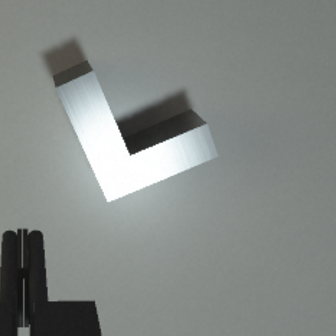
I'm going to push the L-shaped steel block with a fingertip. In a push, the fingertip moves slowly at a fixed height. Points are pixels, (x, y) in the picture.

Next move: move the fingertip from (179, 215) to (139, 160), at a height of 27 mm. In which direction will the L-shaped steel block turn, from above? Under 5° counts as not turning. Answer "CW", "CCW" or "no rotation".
no rotation
